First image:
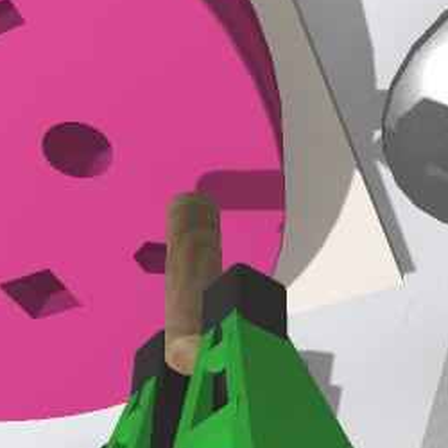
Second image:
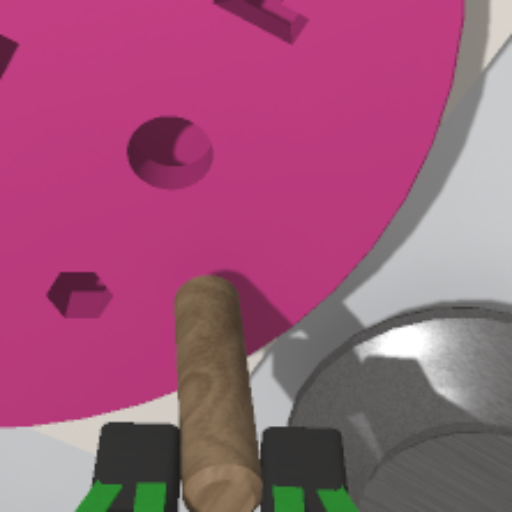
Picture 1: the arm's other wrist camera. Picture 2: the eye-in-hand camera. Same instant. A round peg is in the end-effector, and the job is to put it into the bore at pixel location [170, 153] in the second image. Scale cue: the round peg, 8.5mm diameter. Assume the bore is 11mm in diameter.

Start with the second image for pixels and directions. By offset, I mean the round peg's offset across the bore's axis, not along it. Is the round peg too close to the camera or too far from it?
Too far
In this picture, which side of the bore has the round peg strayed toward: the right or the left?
It has strayed toward the right.
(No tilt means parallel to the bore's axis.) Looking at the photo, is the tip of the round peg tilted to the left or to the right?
To the left.
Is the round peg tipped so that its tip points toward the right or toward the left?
Its tip points toward the left.
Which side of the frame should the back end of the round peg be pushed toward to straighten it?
Left
